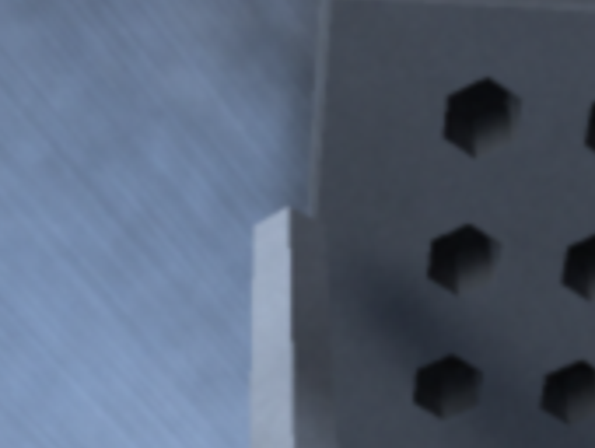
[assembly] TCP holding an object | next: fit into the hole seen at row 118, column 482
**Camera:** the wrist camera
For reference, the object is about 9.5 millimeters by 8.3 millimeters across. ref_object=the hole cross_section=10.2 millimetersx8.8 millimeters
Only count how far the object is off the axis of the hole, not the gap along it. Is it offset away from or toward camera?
Away
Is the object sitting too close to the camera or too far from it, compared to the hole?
Too far
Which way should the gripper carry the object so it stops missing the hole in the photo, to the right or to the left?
It should carry it to the right.
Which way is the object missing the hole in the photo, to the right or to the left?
It's missing it to the left.
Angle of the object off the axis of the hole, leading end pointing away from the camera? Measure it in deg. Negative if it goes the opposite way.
0
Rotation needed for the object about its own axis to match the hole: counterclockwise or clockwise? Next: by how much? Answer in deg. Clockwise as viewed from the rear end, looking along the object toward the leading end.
4° clockwise
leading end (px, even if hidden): (289, 241)
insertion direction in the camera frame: [-0.02, -0.63, 0.78]
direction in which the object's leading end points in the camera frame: [-0.02, -0.63, 0.78]
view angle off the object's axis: 26°
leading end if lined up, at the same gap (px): (488, 142)
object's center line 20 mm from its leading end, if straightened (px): (291, 325)
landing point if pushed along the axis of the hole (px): (289, 216)
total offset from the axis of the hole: 25.7 mm
